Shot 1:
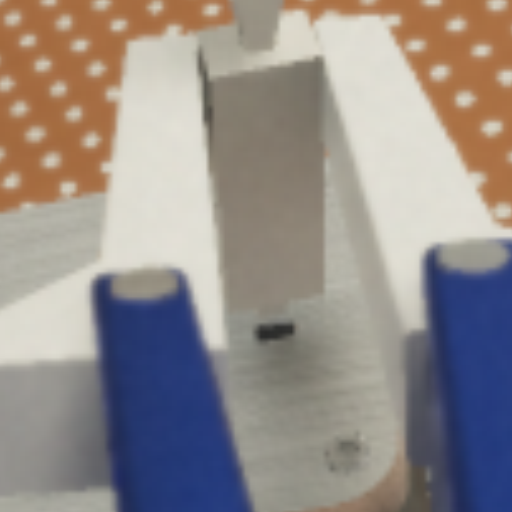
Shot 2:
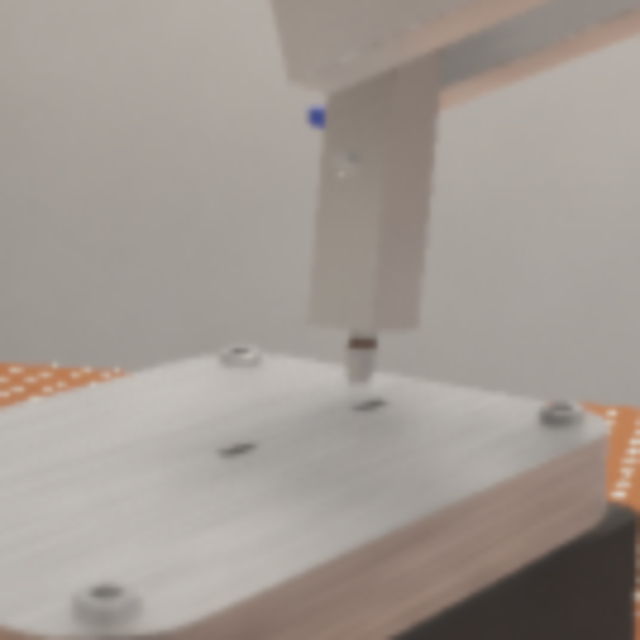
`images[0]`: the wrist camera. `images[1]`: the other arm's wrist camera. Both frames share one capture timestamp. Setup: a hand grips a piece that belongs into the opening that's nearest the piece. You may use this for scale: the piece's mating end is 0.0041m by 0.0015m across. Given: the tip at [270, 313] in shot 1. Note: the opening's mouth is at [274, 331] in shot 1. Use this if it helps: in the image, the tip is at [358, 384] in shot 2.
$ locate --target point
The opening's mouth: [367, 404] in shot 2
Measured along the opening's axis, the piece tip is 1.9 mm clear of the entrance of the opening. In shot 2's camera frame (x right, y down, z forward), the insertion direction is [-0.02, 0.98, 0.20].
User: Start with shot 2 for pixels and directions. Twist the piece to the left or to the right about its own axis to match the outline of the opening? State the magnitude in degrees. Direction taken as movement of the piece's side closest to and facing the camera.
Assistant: Unclear from this view: probably between 25 degrees left and 9 degrees right. A closer look or another angle would help.
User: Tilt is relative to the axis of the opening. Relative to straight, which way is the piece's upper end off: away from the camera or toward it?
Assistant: Its upper end is off away from the camera.
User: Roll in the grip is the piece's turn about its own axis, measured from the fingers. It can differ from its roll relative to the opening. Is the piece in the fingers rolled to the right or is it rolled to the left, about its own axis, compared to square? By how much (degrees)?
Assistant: Can't tell exactly from this view: somewhere between 17 degrees left and 17 degrees right. I'd look again from closer, or from another side.
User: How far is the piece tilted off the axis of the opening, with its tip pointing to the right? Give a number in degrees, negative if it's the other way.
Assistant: -4
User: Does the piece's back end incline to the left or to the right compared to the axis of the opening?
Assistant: right
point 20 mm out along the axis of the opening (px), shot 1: [238, 217]
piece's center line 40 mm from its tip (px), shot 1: [257, 43]
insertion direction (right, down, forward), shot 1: [0.30, 0.62, 0.73]
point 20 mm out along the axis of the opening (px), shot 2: [370, 198]
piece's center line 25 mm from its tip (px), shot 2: [381, 125]
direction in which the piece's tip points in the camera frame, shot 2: [-0.09, 0.99, 0.05]
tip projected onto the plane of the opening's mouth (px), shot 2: [358, 403]
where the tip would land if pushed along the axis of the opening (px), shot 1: [273, 323]
